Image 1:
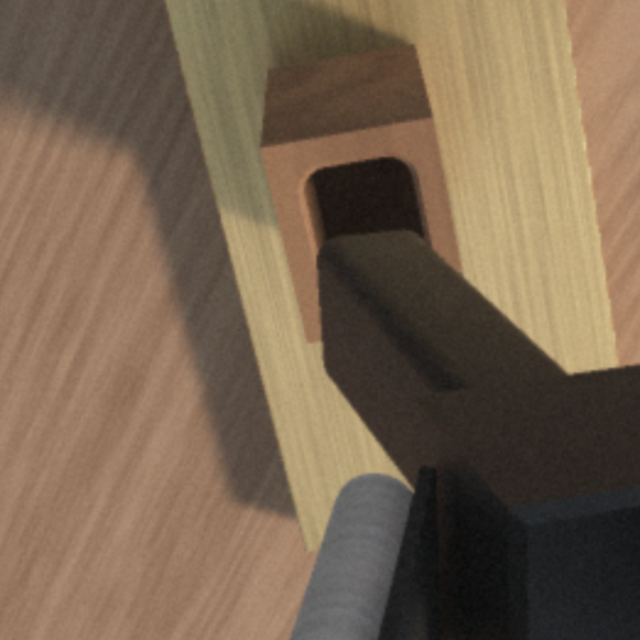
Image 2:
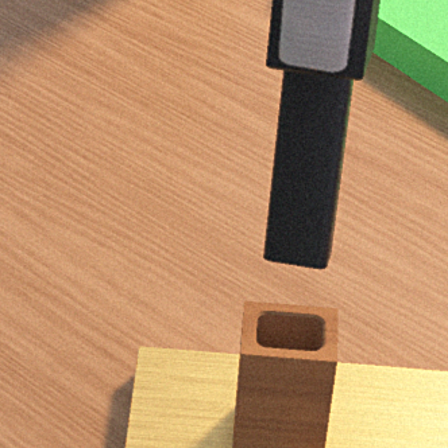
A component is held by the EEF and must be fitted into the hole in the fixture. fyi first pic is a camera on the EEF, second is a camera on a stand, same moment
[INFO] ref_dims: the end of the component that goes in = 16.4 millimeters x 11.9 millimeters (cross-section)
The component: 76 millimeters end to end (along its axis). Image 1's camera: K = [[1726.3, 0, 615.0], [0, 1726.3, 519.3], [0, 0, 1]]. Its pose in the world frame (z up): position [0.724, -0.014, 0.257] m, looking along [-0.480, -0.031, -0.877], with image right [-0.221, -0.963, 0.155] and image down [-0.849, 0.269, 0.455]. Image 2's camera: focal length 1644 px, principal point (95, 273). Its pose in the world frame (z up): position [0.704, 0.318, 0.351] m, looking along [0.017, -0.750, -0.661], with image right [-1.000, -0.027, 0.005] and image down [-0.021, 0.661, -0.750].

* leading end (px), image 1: (373, 306)
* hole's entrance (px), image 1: (368, 233)
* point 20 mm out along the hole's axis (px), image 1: (374, 288)
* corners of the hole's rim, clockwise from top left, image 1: (299, 173), (407, 153), (435, 290), (330, 310)
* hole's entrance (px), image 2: (289, 330)
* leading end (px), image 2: (297, 255)
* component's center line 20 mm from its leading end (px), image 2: (305, 184)
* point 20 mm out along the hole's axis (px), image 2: (296, 274)
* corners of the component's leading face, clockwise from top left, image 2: (269, 240), (332, 250), (326, 270), (261, 260)
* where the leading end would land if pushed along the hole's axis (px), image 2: (288, 331)
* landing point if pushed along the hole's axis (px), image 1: (366, 231)
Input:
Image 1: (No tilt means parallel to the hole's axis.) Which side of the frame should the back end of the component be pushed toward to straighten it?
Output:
Left
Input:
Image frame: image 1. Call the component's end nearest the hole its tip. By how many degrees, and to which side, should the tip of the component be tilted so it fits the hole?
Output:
14.1° to the right
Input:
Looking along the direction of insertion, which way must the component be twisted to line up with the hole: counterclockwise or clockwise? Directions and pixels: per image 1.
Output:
counterclockwise
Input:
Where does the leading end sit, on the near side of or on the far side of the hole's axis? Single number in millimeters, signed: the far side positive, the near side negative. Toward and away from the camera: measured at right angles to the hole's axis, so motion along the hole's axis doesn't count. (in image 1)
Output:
-0.3
